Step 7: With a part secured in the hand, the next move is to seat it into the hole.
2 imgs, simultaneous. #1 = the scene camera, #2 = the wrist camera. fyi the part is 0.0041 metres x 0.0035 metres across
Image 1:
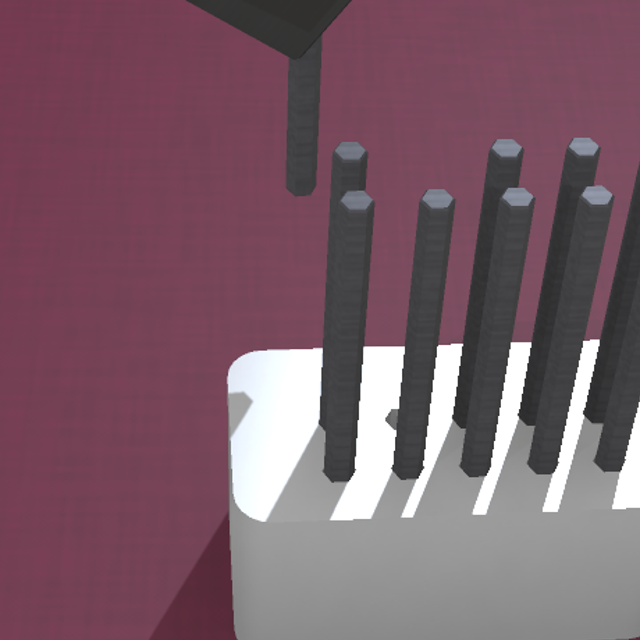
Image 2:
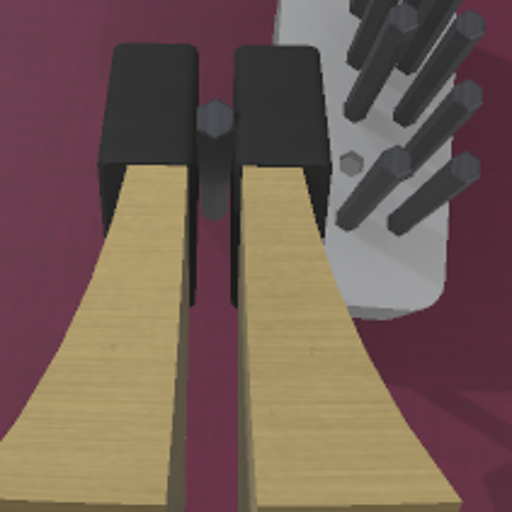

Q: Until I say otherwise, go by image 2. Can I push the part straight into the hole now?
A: No. Roll the part 4° clockwise, as seen from its top. Shift the part 22.2 mm to the right and 10.7 mm toward the top of the picture. Then slide it straight in.
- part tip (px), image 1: (300, 188)
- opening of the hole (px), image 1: (401, 419)
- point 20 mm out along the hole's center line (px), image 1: (411, 314)
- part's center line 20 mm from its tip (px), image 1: (304, 65)
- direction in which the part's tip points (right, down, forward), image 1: [-0.06, 0.67, 0.74]
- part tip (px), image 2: (214, 207)
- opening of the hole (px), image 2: (351, 163)
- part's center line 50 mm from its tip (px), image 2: (215, 123)
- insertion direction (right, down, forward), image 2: [-0.03, 0.21, 0.98]
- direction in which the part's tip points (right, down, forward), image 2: [-0.03, 0.21, 0.98]
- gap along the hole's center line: 22.7 mm
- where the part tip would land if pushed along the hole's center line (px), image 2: (214, 229)
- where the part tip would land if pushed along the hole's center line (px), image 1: (296, 309)
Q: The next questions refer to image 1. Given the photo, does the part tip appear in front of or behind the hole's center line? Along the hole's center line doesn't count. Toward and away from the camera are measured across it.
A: behind
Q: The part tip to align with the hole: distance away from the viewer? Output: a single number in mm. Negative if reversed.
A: -19.3
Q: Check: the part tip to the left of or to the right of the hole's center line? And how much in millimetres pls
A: left, 15.3 mm
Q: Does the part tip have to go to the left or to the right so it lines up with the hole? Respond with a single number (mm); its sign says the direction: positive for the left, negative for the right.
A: -15.3
